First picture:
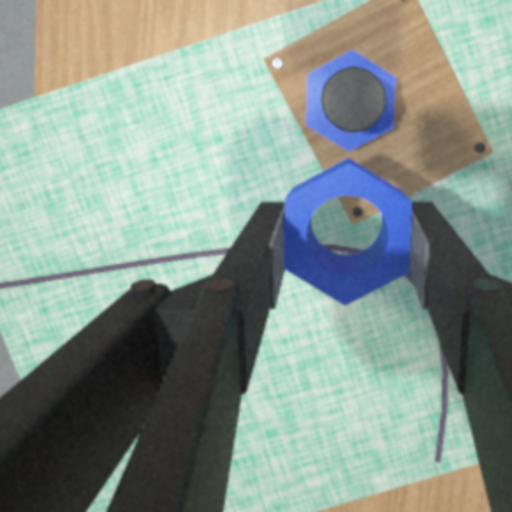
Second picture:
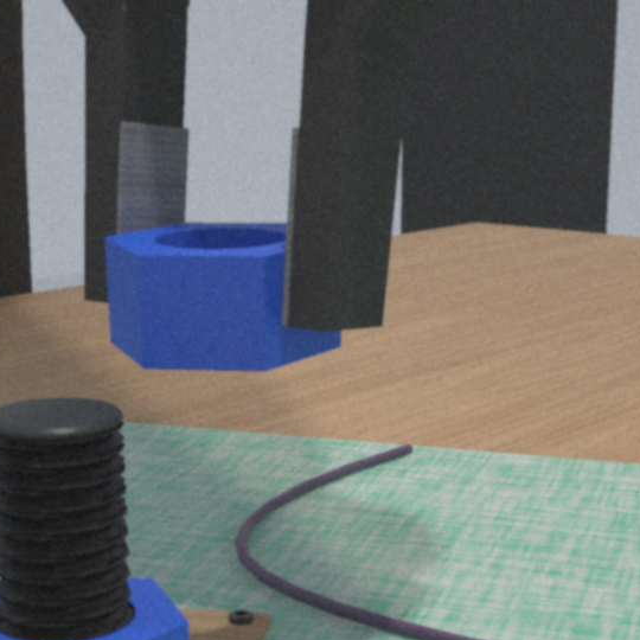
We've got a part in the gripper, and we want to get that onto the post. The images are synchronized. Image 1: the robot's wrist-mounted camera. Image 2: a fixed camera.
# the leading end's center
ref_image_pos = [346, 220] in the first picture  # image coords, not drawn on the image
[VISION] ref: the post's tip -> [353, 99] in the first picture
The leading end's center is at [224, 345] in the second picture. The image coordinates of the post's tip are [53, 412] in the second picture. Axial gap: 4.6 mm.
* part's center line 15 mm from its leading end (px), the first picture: [347, 231]
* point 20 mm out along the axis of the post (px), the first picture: [356, 98]
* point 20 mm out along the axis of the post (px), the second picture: [47, 294]
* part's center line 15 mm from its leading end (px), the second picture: [222, 267]
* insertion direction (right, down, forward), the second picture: [0.01, 0.97, 0.26]
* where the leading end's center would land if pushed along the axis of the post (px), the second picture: [225, 369]
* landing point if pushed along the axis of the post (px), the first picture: [346, 216]
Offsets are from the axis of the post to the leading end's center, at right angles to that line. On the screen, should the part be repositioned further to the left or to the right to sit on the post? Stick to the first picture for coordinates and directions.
It should be repositioned further to the right.
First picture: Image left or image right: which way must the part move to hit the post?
Image right
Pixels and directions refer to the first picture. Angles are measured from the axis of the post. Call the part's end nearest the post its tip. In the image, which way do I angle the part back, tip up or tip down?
Tip up
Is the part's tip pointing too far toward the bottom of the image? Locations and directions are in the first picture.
Yes
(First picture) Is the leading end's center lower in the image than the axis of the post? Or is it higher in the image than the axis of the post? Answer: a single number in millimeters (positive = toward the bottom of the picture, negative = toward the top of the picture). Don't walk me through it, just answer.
42.3
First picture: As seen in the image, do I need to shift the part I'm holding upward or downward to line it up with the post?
upward
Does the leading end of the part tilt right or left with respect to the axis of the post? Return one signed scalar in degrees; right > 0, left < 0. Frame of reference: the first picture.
1
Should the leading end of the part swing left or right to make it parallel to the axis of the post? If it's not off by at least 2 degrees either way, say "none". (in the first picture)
none
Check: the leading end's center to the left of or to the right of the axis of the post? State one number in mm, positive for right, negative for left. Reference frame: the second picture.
30.6
